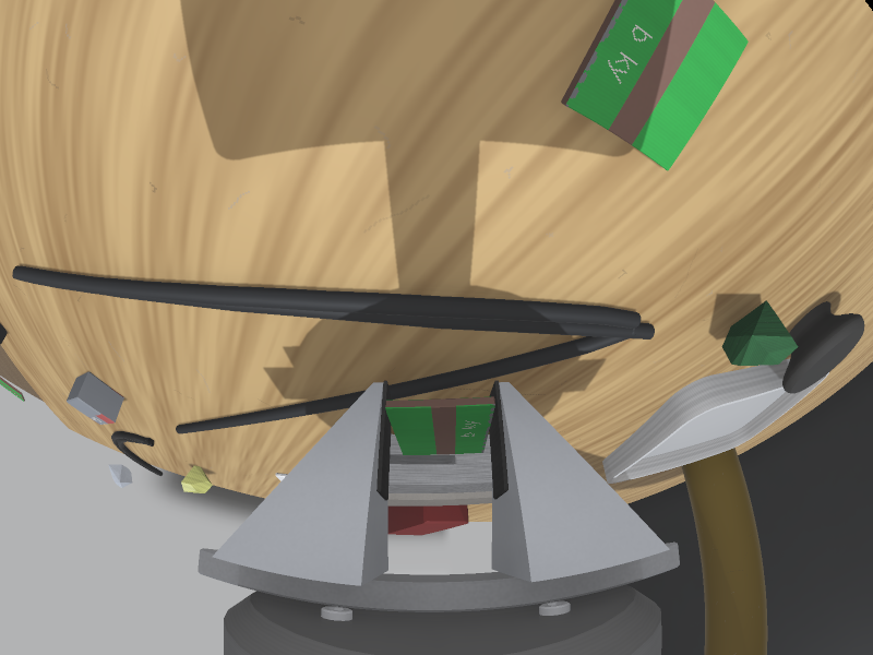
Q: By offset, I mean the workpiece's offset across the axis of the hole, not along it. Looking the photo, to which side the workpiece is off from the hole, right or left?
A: Right

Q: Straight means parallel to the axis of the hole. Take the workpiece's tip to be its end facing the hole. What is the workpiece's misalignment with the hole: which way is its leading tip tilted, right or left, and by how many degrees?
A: Right, 9 degrees

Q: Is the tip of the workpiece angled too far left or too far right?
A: Too far right

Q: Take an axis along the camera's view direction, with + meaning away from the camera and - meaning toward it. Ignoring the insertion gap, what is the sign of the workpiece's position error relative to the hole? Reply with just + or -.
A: -

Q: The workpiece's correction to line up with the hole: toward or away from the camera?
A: Away

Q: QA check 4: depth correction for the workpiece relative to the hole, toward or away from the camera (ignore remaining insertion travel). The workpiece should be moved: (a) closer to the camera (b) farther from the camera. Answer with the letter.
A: b

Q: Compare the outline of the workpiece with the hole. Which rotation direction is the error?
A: Clockwise
